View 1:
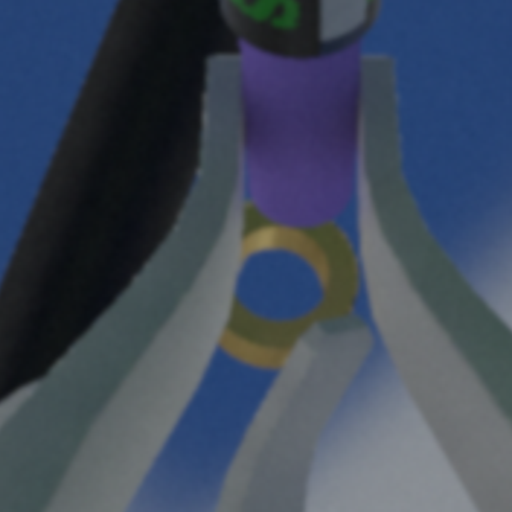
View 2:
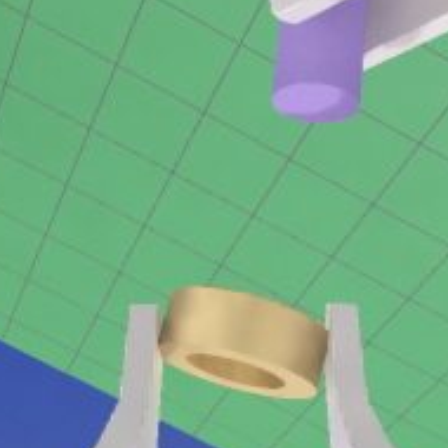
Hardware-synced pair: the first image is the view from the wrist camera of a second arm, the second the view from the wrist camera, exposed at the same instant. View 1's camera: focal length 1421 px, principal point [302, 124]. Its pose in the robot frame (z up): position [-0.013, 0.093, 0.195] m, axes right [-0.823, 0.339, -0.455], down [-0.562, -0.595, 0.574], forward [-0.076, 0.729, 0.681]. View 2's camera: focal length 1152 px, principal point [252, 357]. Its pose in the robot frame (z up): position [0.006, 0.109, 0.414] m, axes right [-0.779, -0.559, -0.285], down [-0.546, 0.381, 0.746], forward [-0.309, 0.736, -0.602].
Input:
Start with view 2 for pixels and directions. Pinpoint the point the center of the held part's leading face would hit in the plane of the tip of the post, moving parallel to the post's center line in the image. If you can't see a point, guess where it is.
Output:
[272, 102]

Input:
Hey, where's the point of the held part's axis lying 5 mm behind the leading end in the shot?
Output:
[240, 355]

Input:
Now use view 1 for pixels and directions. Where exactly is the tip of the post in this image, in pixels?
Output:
[301, 182]

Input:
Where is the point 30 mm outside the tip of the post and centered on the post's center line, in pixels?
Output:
[301, 313]

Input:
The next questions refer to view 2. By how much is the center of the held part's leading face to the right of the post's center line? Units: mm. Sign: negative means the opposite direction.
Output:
-5.4

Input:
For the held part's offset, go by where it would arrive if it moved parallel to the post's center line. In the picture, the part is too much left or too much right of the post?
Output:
Too much left

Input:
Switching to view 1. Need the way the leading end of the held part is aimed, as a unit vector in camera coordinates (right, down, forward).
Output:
[0.10, -0.46, -0.88]

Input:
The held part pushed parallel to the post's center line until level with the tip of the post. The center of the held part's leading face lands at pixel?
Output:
[275, 145]

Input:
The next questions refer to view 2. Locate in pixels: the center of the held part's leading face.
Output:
[251, 316]

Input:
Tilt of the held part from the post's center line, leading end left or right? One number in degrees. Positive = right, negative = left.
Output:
10

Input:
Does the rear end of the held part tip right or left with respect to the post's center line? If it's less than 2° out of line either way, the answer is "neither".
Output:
left

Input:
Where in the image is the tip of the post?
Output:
[315, 103]

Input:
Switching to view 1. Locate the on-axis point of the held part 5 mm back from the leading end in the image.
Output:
[276, 287]

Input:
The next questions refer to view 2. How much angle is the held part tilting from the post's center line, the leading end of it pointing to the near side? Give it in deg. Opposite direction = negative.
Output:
0

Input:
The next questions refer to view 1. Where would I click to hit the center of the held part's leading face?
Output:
[279, 272]

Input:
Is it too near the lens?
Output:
No

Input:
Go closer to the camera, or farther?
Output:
Closer.
